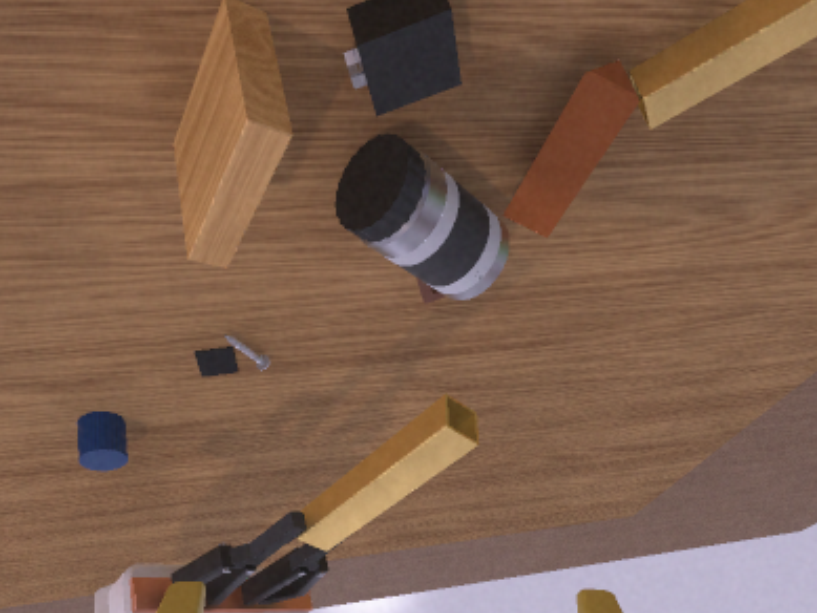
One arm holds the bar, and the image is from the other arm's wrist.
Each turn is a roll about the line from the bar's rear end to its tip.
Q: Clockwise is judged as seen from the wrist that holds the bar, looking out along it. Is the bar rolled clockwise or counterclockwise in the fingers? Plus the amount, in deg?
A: Counterclockwise, 18.9 degrees

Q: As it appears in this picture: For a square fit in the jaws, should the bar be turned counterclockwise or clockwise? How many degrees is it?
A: Counterclockwise, 18.9 degrees
